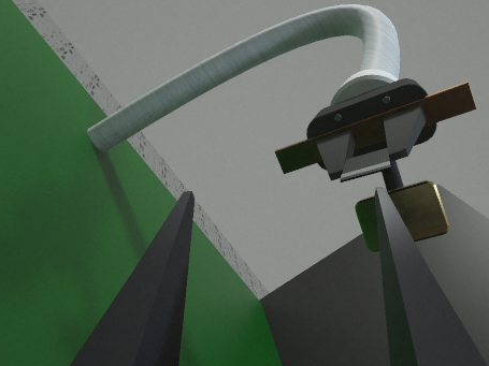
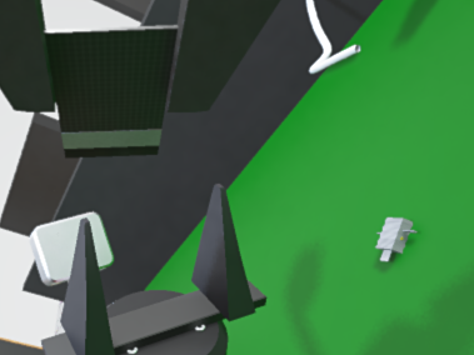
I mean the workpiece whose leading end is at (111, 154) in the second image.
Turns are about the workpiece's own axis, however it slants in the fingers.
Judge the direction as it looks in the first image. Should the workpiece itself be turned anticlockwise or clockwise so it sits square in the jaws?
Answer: anticlockwise
